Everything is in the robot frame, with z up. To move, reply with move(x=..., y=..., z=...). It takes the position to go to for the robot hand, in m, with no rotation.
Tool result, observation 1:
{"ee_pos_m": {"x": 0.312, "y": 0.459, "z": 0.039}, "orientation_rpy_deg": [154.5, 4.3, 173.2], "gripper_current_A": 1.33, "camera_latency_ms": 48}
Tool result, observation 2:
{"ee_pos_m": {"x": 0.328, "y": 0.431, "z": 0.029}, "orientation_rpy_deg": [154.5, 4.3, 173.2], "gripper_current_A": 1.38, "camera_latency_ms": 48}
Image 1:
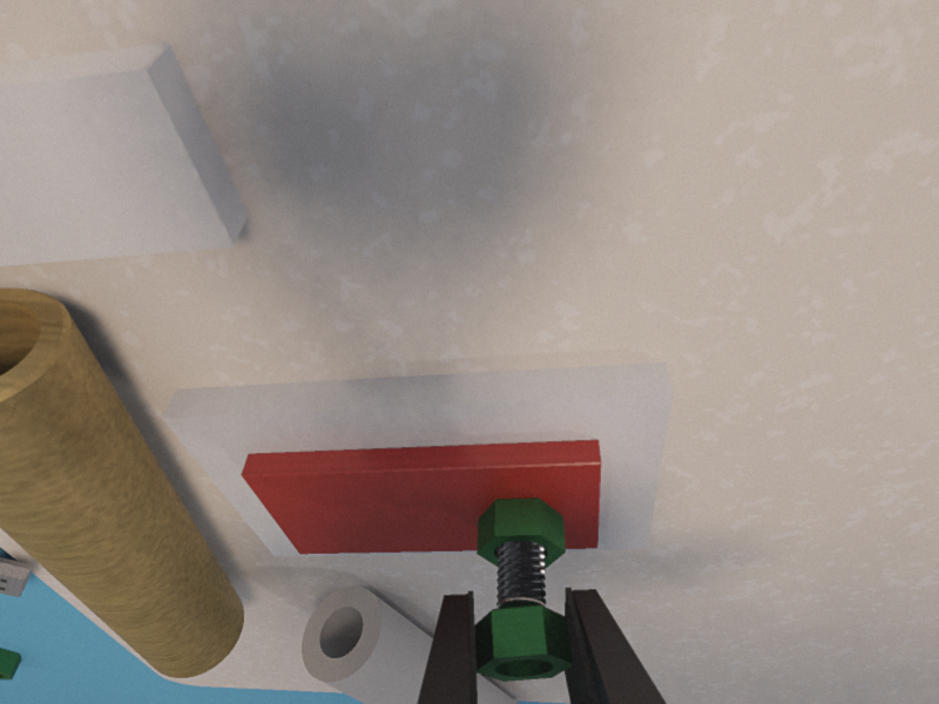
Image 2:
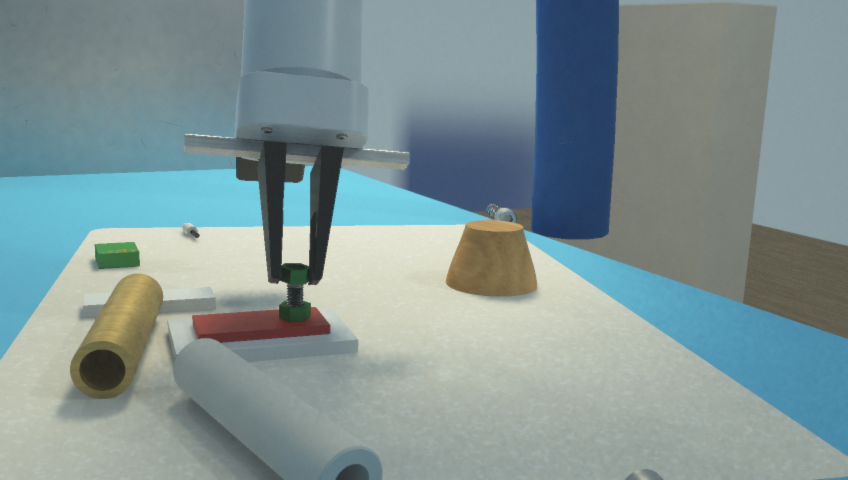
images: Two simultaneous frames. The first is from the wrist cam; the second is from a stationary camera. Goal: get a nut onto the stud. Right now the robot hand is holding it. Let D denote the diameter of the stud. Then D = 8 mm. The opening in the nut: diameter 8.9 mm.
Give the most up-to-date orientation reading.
[154.5, 4.3, 173.2]
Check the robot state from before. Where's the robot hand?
{"x": 0.328, "y": 0.431, "z": 0.029}
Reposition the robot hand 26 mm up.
move(x=0.328, y=0.431, z=0.055)
